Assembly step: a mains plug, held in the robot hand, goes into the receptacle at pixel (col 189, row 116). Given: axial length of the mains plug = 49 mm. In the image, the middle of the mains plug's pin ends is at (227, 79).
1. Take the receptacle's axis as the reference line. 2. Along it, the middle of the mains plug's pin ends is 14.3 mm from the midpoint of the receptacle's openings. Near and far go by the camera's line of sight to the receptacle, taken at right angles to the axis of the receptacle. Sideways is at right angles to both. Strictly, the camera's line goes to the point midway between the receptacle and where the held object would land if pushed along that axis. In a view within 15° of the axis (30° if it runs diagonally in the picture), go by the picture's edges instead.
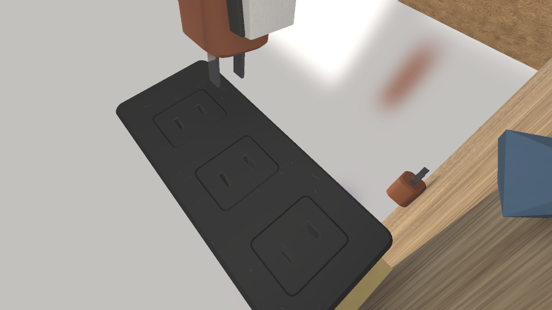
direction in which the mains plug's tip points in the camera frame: [-0.12, 0.64, 0.75]
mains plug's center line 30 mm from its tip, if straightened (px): (210, 15)
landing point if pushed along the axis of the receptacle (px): (232, 100)

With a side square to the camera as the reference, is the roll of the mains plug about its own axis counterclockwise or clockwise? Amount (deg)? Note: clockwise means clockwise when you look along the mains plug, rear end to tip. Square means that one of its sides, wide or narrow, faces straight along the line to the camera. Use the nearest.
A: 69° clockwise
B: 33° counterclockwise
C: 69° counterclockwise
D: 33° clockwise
B

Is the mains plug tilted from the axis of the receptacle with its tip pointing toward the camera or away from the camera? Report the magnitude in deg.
toward, 7°

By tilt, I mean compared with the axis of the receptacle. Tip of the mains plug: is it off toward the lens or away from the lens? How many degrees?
Toward the lens, 7°

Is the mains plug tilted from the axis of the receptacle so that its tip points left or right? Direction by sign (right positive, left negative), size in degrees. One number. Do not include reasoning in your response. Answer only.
-12
